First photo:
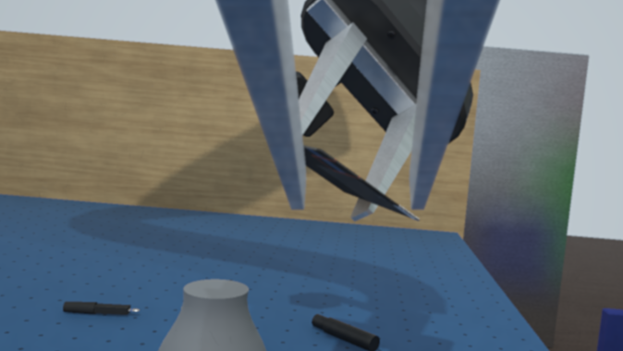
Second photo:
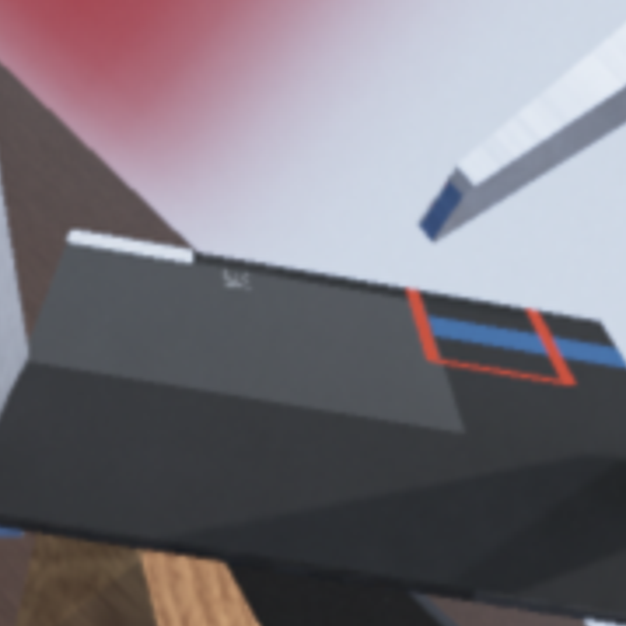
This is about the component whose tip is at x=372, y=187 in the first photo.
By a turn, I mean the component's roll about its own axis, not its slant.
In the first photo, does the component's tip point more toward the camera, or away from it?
Toward
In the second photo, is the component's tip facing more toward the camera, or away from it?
Away
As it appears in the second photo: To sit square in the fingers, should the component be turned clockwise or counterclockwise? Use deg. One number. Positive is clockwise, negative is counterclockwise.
-10
